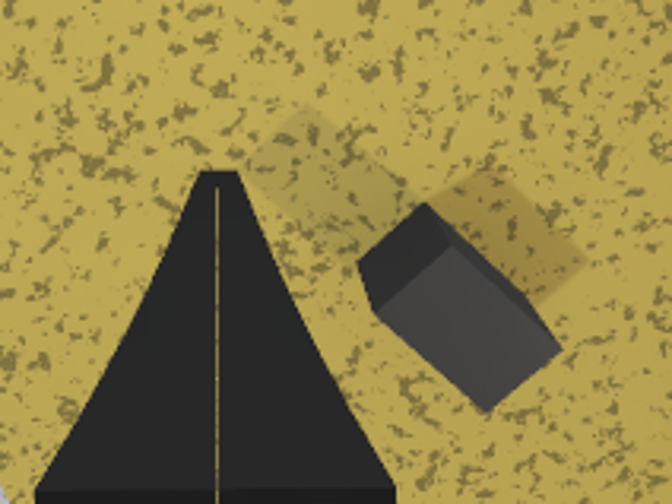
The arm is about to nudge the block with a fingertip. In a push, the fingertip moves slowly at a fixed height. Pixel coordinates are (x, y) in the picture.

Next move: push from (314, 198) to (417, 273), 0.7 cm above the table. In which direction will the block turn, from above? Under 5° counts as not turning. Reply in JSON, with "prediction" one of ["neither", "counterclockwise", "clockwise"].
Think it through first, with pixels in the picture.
In the picture, it goes mostly right.
The center of mass is at (454, 303). Projected to the push's height, it's at (450, 297).
The push's line passes through the center of mass.
Pushing right, through the center of mass, slides it with almost no turn.
Answer: {"prediction": "neither"}
